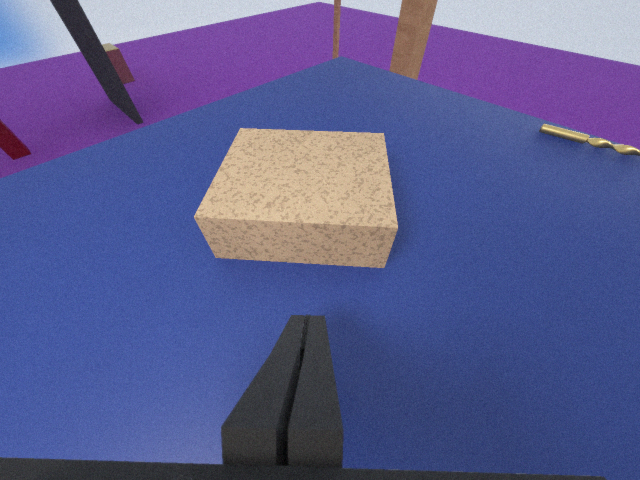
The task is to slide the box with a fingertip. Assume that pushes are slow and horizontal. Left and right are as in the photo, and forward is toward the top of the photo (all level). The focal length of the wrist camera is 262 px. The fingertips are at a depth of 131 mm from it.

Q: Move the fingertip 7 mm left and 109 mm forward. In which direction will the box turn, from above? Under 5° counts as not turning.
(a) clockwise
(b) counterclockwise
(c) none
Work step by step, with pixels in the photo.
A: The push goes from (308, 326) to (302, 186).
In the photo, it goes mostly up.
The center of mass is at (305, 191). Projected to the push's height, it's at (304, 181).
The push's line passes through the center of mass.
Pushing up, through the center of mass, slides it with almost no turn.
Answer: c

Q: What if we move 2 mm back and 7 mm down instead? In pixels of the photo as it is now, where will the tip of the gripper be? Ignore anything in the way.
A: (308, 336)

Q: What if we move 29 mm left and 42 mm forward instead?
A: (262, 258)

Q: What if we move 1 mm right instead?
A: (309, 326)
